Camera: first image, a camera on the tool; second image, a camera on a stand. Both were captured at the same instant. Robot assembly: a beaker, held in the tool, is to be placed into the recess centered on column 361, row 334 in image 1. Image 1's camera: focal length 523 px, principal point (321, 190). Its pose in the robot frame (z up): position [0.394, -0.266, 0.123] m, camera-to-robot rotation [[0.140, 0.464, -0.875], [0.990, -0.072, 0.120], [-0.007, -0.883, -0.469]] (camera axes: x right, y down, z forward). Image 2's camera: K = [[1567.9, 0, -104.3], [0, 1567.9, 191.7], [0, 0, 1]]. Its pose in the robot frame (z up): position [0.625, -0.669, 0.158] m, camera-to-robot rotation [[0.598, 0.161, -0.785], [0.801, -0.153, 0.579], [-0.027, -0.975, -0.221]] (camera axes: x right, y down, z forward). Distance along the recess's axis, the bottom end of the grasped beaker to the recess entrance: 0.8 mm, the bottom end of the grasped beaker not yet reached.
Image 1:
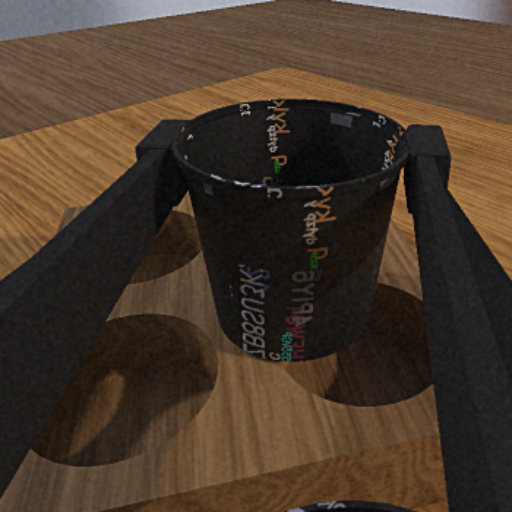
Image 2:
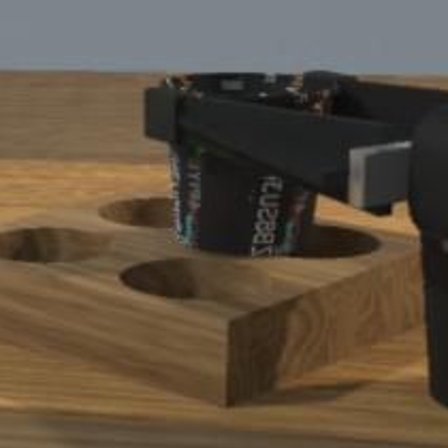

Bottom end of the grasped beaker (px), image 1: (294, 304)
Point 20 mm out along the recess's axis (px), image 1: (363, 277)
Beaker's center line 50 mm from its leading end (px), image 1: (293, 152)
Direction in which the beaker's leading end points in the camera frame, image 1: [-0.02, 0.89, 0.46]
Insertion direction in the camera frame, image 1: [0.01, 0.88, 0.47]
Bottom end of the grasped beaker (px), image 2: (242, 239)
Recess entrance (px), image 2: (308, 240)
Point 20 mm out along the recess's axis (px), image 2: (310, 184)
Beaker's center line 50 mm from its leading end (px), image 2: (248, 97)
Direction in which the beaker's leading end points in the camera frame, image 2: [0.01, 0.98, 0.20]
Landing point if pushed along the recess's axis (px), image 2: (242, 241)
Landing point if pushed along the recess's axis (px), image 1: (294, 306)
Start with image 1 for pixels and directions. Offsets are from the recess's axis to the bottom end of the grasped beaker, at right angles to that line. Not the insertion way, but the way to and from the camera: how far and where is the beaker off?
11.8 mm too far from the camera
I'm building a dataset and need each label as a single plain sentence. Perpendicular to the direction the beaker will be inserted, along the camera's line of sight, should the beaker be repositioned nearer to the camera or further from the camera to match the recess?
It should be repositioned nearer to the camera.
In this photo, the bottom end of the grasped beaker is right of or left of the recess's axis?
Left
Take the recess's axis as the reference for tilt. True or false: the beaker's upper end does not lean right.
false
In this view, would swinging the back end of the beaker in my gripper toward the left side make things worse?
No
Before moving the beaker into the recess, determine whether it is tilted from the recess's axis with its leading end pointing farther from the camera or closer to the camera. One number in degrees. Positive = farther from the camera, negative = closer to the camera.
-1
